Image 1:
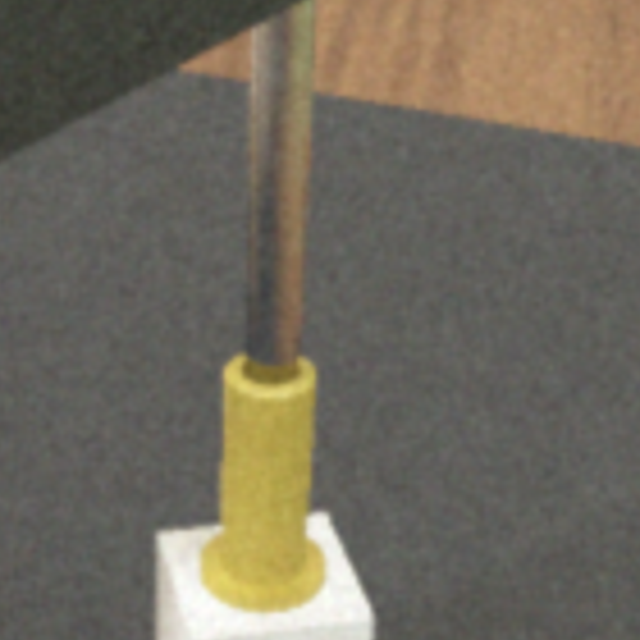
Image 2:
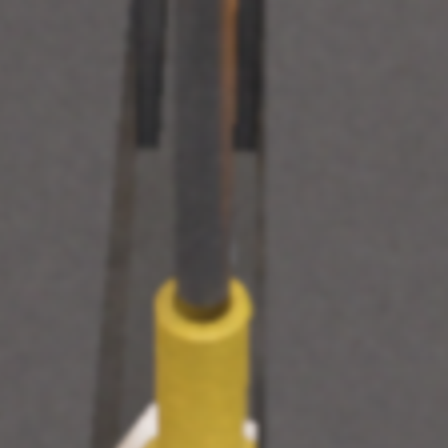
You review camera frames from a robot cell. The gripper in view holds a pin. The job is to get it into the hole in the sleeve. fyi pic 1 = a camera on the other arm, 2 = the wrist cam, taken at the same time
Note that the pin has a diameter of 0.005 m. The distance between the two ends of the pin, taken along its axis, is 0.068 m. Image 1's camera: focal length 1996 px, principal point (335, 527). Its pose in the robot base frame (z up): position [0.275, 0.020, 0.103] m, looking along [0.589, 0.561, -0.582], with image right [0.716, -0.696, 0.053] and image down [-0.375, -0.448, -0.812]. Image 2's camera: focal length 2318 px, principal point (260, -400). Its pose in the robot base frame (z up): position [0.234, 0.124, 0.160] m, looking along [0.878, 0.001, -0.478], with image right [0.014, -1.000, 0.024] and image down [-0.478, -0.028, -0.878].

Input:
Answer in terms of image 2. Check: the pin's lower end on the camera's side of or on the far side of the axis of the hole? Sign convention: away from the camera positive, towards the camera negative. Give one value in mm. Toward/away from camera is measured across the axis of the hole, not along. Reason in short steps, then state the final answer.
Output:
Image 2: lower end at (202, 284), hole at (202, 301)
Image 1: lower end at (272, 350), hole at (270, 369)
Let g be the gap along the axis, d the offset away from image 2's camera, and s the offset to the right in image 2
s ≈ 0.0 mm
In image 2 it looks 1.4 mm out along the axis: 0.7 g + 0.71 d = 1.4
In image 1 it looks 0.1 mm across the axis (right is positive): 0.7 d + 0.71 s = 0.1
Solving: g = 1.9 mm, d = 0.1 mm
Answer: 0.1
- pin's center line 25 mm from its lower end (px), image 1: (282, 77)
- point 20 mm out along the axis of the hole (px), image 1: (279, 158)
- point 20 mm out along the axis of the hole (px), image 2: (205, 120)
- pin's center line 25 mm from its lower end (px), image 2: (205, 52)
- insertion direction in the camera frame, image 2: [-0.02, 0.88, 0.48]
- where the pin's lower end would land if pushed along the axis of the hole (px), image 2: (202, 300)
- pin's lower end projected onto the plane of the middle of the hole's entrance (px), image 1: (271, 369)
